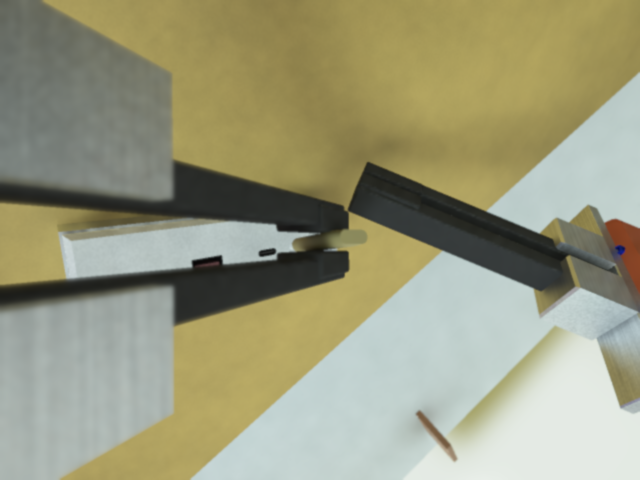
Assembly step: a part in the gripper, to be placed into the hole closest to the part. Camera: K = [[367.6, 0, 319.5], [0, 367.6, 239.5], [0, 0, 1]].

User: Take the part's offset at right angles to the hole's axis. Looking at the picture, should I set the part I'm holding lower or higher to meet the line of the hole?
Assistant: lower

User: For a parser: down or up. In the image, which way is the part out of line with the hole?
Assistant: up

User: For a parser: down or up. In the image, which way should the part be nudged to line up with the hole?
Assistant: down

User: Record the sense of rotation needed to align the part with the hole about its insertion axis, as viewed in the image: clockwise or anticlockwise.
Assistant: anticlockwise

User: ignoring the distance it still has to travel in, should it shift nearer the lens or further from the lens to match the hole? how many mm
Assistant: nearer the lens, 6 mm

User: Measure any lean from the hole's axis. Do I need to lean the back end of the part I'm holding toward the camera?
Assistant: No.

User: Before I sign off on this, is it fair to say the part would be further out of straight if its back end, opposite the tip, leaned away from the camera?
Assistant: No

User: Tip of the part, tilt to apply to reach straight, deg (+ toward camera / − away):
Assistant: 5°

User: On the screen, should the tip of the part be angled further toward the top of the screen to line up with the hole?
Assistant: Yes

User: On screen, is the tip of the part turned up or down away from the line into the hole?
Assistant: down
